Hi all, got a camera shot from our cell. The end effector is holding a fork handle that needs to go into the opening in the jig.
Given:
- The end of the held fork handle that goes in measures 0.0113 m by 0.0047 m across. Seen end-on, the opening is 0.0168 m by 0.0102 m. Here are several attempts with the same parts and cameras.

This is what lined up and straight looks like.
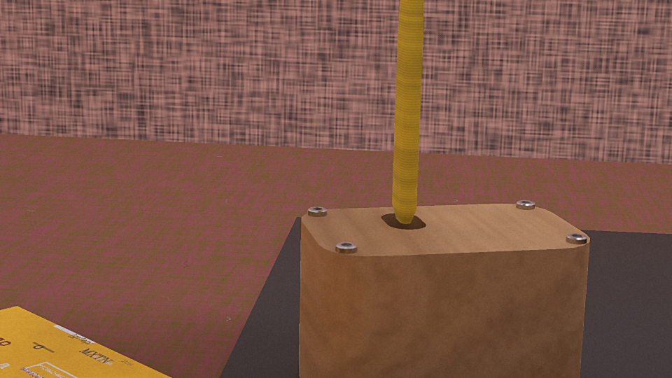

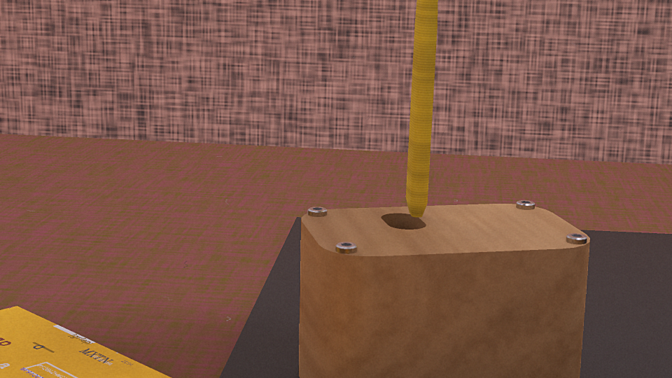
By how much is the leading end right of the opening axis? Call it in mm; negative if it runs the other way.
3.2

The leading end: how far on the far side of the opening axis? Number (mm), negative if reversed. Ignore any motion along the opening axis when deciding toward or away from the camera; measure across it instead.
2.4
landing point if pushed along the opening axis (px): (415, 219)
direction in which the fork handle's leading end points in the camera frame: [-0.04, 0.98, 0.20]

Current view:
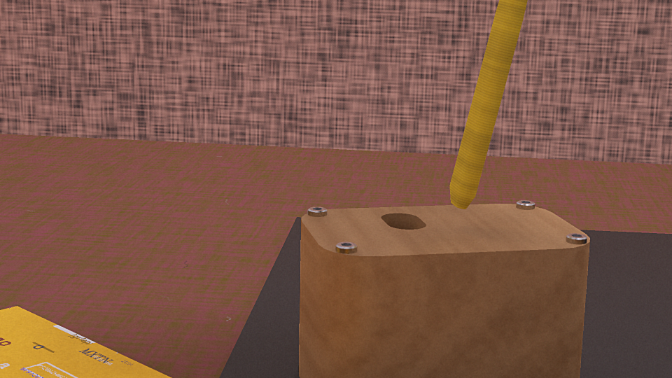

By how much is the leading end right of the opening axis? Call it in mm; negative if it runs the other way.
14.1

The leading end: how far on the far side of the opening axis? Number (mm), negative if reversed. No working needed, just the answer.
-5.3
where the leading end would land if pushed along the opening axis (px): (457, 228)
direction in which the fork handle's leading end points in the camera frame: [-0.23, 0.95, 0.19]

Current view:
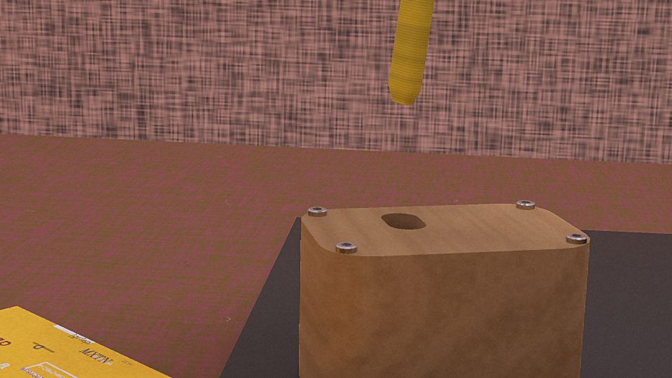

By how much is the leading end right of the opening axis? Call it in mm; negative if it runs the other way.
-1.5

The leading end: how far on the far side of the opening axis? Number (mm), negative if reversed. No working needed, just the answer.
-2.4
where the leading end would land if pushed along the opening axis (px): (397, 223)
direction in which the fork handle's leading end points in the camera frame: [-0.14, 0.97, 0.20]

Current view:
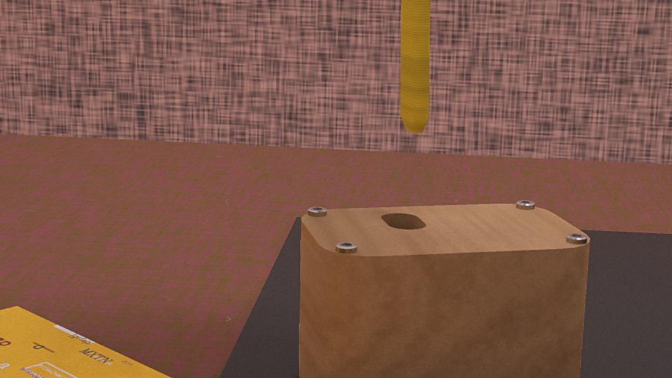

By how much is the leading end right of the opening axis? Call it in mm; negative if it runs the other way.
1.9

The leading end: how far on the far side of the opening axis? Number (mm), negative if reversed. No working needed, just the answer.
7.0
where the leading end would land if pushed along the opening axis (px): (410, 214)
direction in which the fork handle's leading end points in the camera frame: [0.00, 0.97, 0.25]
